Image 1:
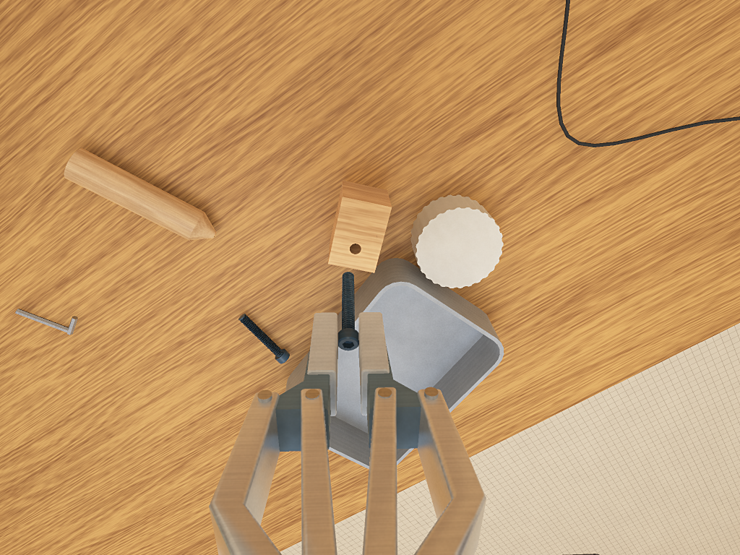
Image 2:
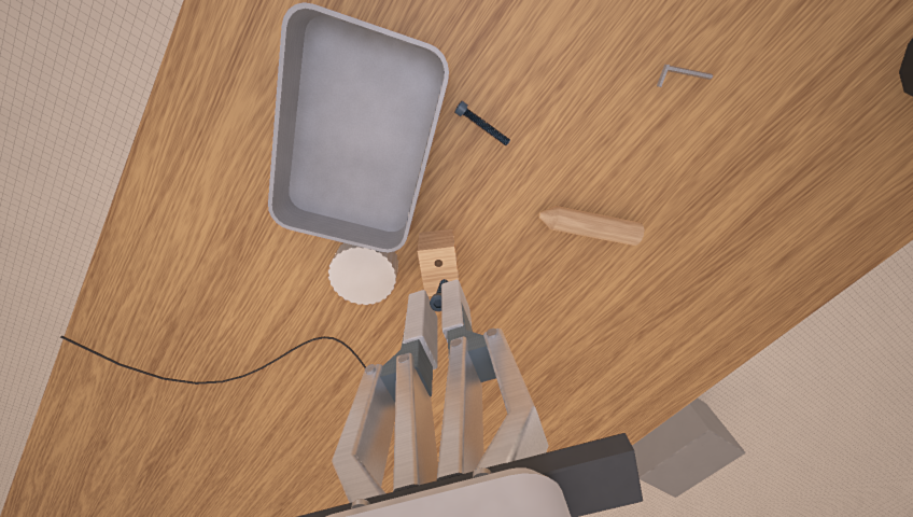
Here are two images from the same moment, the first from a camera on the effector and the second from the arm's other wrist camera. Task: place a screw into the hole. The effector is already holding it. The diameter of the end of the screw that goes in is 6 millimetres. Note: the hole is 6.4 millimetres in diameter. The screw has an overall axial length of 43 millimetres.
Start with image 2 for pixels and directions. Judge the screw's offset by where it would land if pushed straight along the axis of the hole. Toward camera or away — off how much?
2.0 mm toward the camera.
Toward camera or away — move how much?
2.0 mm away from the camera.
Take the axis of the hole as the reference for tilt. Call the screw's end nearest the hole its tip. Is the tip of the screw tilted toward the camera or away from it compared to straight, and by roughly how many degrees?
Away from the camera, 16.1°
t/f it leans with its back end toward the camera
true
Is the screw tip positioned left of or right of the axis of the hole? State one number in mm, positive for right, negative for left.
3.6
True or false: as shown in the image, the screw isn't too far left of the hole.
True
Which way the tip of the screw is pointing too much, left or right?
It points too much to the right.
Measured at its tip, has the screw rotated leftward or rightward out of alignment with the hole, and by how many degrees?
Rightward, 5.2°
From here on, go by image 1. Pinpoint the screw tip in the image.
[348, 275]
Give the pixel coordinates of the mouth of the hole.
[355, 249]
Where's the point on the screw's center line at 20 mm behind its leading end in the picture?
[348, 305]
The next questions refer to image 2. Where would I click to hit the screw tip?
[444, 283]
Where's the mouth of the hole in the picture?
[438, 263]
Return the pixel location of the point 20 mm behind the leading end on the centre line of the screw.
[441, 291]
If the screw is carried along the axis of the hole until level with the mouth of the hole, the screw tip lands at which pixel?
[443, 260]
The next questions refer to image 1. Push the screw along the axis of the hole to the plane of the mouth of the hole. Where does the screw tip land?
[347, 250]
